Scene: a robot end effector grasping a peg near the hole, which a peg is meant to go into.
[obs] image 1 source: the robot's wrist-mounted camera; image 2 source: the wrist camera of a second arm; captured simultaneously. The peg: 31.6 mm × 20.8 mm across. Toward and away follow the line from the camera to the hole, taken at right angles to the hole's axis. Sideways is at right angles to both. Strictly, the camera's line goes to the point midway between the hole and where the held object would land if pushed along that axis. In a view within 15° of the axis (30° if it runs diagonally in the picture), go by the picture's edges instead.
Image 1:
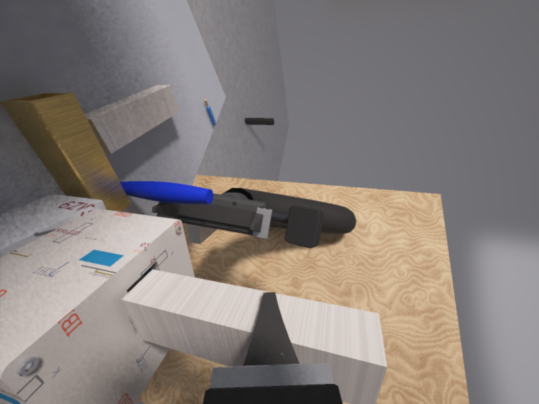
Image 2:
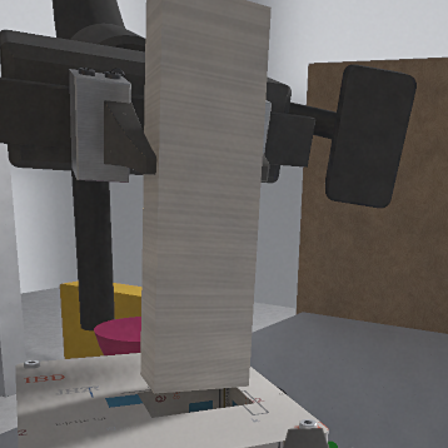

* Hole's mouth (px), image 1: (150, 295)
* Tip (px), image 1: (147, 304)
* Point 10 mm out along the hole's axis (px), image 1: (165, 298)
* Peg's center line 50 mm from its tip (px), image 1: (229, 324)
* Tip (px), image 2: (194, 380)
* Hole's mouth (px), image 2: (195, 398)
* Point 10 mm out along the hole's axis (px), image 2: (195, 369)
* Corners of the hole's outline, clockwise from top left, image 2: (136, 392), (231, 381), (254, 403), (151, 418)
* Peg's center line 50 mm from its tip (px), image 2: (199, 231)
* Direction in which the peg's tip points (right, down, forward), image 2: [-0.08, 0.97, 0.21]
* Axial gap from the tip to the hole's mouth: 4 mm
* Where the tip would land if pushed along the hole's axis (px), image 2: (194, 390)
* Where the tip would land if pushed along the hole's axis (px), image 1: (141, 302)

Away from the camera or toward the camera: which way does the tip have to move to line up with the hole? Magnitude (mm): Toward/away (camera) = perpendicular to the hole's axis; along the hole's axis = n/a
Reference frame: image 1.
Away, 5 mm

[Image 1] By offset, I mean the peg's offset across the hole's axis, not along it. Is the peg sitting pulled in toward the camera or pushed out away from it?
Pulled in toward the camera, 5 mm.

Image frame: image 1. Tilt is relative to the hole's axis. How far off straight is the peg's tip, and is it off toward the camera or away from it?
3°, away from the camera

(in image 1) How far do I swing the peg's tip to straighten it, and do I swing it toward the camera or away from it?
3°, toward the camera

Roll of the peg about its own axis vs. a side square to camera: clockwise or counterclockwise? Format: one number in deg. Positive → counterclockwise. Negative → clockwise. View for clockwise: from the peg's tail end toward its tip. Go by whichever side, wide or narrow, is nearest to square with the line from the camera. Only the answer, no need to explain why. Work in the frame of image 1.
-31
